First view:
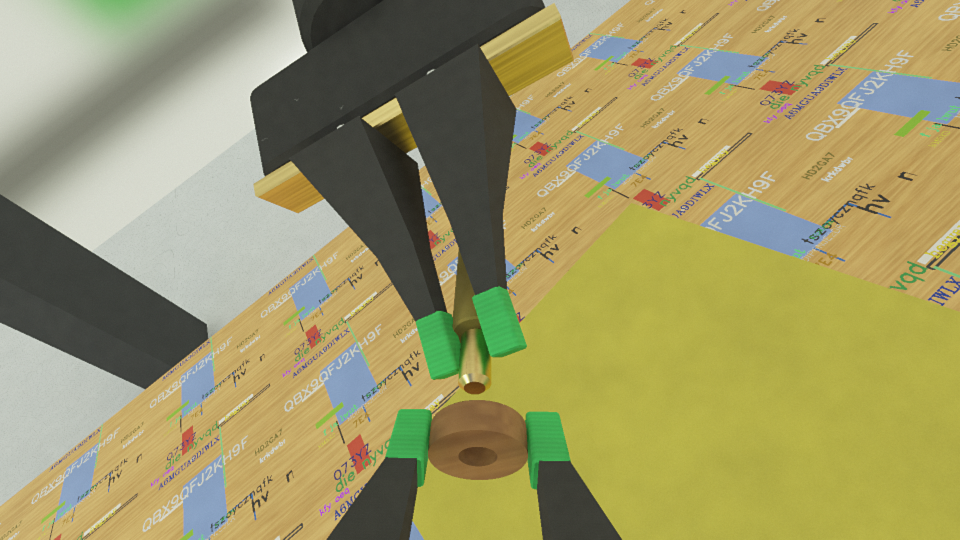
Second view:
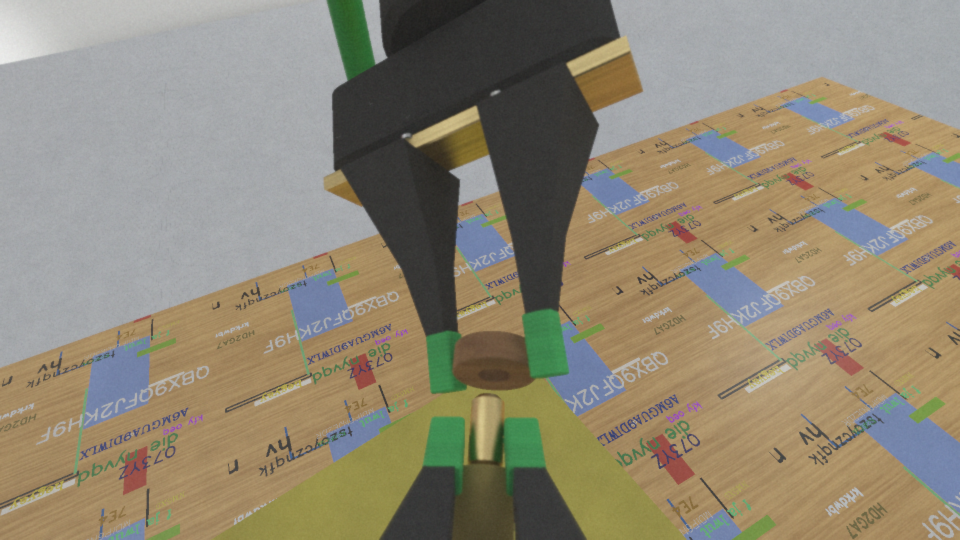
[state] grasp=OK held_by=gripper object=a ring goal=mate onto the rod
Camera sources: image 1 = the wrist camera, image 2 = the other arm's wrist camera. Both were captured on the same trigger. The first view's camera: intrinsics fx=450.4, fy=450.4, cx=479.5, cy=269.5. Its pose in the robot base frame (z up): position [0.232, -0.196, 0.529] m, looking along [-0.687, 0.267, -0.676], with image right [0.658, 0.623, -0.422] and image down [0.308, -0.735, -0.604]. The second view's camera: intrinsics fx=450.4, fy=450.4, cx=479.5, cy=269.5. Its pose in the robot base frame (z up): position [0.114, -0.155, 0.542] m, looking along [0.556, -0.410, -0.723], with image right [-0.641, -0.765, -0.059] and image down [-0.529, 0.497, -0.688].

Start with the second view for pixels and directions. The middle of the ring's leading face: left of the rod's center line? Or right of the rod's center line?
right

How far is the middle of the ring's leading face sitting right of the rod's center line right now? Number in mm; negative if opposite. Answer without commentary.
+1.4

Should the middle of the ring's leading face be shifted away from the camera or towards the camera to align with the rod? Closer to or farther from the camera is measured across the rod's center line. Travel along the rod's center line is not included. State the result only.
towards

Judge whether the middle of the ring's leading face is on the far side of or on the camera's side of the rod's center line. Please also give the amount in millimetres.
far side, 4.8 mm
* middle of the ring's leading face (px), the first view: (478, 426)
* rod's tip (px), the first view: (474, 388)
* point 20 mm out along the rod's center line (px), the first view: (472, 463)
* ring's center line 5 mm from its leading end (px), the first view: (478, 445)
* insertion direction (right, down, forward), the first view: [0.02, -0.64, 0.77]
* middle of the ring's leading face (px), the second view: (494, 375)
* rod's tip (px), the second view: (488, 396)
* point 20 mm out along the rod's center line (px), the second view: (491, 329)
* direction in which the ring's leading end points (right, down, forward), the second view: [-0.06, 0.81, -0.58]
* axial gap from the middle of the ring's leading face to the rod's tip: 7.9 mm
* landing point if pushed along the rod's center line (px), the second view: (493, 403)
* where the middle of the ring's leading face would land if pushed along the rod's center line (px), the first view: (478, 399)
